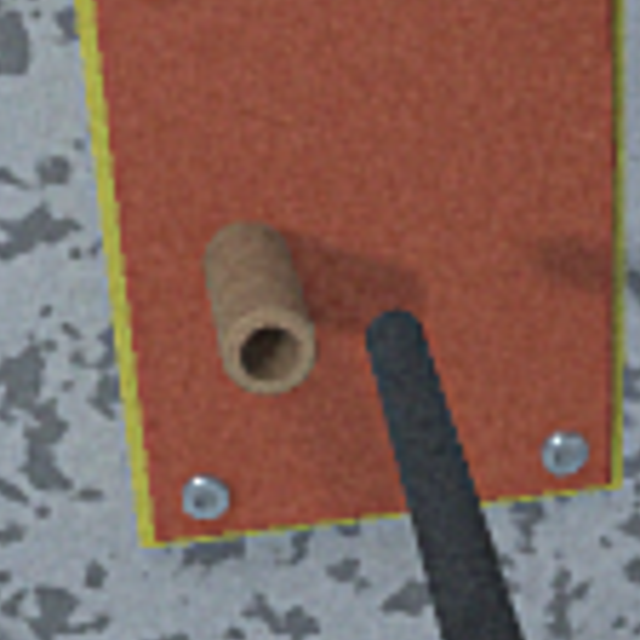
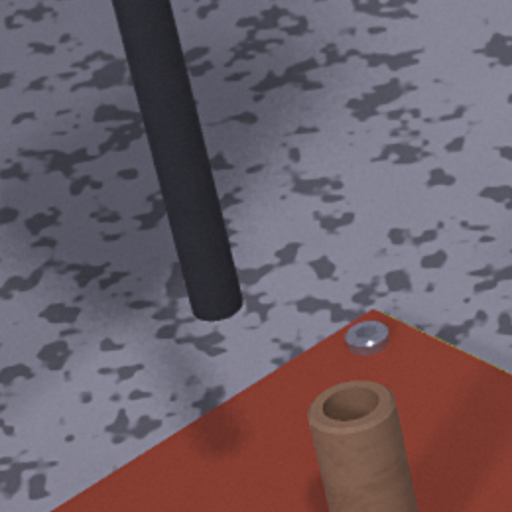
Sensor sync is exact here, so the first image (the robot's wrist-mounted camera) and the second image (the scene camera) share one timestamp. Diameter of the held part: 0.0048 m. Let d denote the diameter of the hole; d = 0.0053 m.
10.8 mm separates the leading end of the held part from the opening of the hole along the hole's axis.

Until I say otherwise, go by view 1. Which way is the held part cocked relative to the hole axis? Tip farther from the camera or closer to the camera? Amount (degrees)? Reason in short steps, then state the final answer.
If it were straight, the held part would be seen about 29° from end-on
It's seen about 26° from end-on
Its back end leans 29 - 26 = 3° closer to the camera, so its tip points farther from the camera
Answer: Farther, 3°

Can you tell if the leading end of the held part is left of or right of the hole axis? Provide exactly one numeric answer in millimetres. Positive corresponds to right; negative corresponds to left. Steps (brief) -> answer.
Tip at x=394, y=337, hole at x=270, y=354
Gap along the axis ≈ 10.8 mm
Pushed straight in, it lands at x=372, y=279
Its miss has a component of 120.0 px right
Scale that way ≈ 11.89 px/mm
Offset = 120.0 / 11.89 = 10.1 mm
Answer: 10.1

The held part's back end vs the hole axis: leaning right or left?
Left

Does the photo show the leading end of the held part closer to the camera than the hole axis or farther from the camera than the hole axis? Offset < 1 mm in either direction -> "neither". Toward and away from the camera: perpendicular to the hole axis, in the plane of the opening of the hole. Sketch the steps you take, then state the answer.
View 1: tip at x=394, y=337, hole at x=270, y=354
View 2: tip at x=217, y=305, hole at x=350, y=403
Let g be the gap along the axis, d the offset away from view 1's camera, and s the offset to the right in view 1
s ≈ 10.1 mm
In view 1 it looks 1.1 mm out along the axis: 0.47 g + 0.88 d - 0.06 s = 1.1
In view 2 it looks 11.3 mm out along the axis: 0.83 g + 0.41 d + 0.39 s = 11.3
Solving: g = 10.7 mm, d = -3.8 mm
Answer: Closer
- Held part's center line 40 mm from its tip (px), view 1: x=476, y=618
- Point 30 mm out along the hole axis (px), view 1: x=318, y=547
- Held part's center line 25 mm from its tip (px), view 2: x=159, y=72
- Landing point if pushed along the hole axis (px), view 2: x=241, y=402
